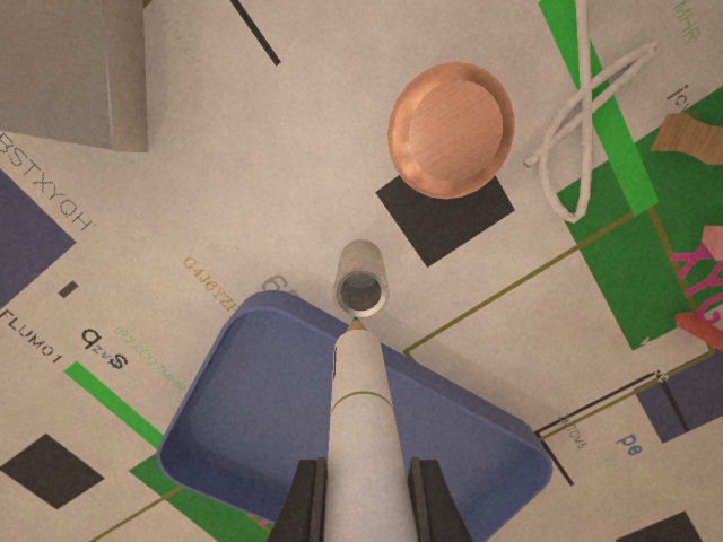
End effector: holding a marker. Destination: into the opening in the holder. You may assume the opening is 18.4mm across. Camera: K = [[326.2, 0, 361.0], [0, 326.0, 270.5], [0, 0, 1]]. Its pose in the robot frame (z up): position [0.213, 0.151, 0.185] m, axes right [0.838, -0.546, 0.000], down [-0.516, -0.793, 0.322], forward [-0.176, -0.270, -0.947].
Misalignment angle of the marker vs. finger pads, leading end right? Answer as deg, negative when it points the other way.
-3
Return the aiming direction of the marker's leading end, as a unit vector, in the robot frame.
[-0.04, 0.03, -1.00]
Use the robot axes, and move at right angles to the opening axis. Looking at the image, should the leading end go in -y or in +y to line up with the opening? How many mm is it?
+y, 9 mm
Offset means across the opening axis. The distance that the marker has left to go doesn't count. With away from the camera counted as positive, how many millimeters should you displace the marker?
-12 mm
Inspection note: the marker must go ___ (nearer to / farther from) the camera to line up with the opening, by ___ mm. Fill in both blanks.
Nearer to, 12 mm
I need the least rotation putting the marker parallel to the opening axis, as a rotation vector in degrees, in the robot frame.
[-2, -2, 0]
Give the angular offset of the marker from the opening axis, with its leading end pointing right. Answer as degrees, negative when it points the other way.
-3
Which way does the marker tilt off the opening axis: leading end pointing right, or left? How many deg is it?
Left, 3°
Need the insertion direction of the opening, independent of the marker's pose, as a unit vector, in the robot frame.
[0.00, 0.00, -1.00]
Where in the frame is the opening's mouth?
(361, 294)
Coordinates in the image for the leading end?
(355, 318)
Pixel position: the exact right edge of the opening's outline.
(381, 294)
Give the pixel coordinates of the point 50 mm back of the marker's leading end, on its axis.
(360, 392)
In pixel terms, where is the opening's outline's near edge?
(361, 274)
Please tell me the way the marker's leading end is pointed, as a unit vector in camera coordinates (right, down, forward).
[-0.05, -0.32, 0.94]
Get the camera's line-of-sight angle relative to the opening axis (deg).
23°
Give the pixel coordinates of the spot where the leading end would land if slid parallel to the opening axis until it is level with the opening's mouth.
(355, 318)
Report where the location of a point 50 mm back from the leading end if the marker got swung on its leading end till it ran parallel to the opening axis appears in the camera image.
(352, 392)
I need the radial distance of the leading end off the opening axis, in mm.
12 mm
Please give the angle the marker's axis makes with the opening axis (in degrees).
3°
